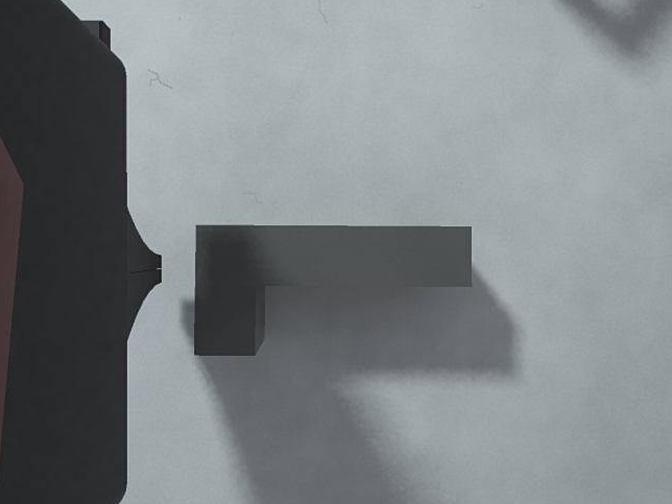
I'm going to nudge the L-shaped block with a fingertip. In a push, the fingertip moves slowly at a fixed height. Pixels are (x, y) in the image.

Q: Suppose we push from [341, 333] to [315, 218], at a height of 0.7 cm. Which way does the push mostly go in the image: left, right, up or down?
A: up

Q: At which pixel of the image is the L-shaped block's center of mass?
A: [312, 267]

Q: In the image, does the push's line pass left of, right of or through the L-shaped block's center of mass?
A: Right of it

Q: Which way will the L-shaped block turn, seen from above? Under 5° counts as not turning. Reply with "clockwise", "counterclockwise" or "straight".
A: counterclockwise
